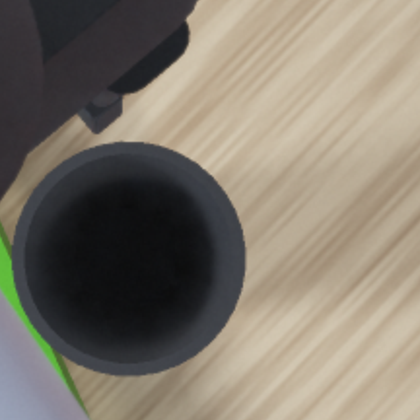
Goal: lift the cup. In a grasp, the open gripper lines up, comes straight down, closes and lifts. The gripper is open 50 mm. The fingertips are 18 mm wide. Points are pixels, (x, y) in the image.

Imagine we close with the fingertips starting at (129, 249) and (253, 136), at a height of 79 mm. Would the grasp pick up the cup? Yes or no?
Yes
